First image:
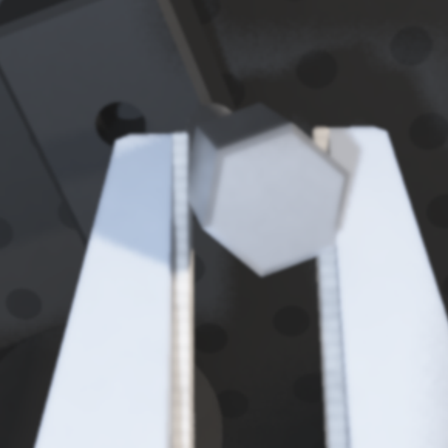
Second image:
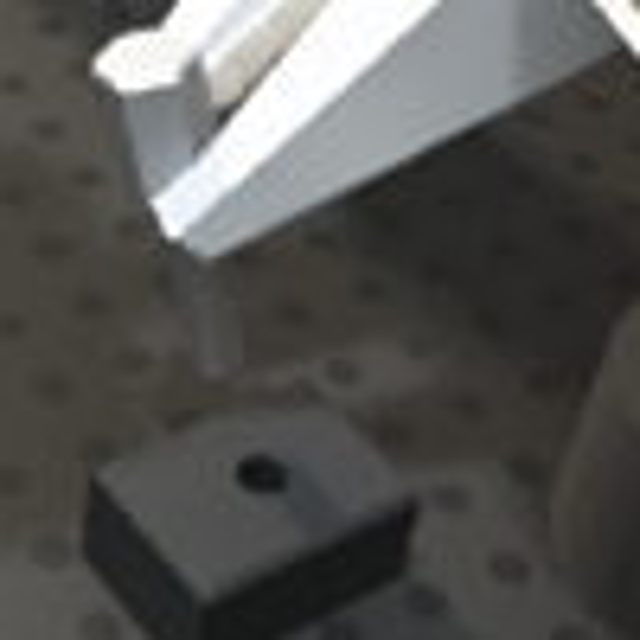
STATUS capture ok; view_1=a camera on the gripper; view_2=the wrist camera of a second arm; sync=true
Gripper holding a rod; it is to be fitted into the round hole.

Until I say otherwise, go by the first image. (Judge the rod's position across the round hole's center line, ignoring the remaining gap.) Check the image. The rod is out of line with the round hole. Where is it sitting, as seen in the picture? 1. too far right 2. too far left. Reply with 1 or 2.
1
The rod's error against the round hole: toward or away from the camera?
Toward
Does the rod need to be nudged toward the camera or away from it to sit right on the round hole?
Away from it
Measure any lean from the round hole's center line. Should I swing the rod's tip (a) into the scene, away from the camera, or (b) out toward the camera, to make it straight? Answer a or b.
b
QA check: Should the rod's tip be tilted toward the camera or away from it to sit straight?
The tip should be tilted 18° toward the camera.
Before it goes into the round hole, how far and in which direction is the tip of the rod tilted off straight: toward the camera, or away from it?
18° away from the camera
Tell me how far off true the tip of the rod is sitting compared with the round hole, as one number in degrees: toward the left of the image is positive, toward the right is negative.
5°
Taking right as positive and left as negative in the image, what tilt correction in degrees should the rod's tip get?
5°
